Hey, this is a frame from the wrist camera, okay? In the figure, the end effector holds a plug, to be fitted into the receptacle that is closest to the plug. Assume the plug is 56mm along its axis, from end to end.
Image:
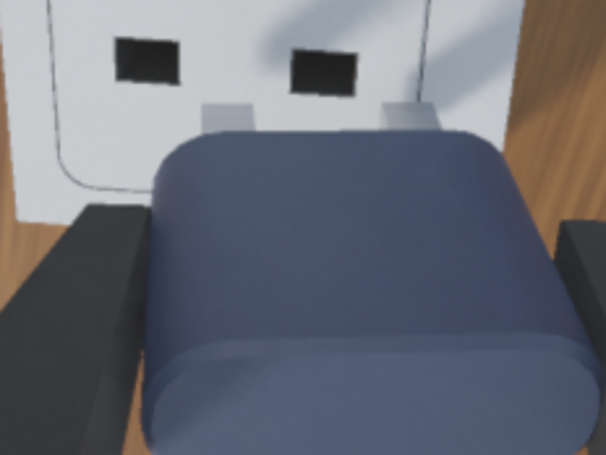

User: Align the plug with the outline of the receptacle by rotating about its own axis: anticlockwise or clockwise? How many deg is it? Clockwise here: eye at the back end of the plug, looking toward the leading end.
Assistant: Clockwise, 1 degree

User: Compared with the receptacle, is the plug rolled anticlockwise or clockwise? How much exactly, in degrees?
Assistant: Anticlockwise, 1 degree

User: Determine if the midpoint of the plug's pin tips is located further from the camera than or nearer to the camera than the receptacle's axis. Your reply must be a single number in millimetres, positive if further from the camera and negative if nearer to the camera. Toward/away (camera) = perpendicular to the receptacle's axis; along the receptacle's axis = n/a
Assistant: 2.3

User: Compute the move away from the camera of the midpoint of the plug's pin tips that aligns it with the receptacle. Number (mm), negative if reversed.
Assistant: -2.3

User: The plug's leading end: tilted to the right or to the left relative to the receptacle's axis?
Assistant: Left

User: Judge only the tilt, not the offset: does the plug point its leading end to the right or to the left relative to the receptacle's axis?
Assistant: Left
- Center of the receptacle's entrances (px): (235,67)
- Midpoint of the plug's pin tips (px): (316,115)
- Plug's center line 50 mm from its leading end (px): (368,374)
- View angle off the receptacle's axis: 23 degrees
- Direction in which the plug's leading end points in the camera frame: [-0.08, -0.55, 0.83]
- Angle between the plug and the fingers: 6 degrees
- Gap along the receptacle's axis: 3.3 mm
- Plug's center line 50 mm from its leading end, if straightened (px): (282,348)
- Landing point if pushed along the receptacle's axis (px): (318,104)
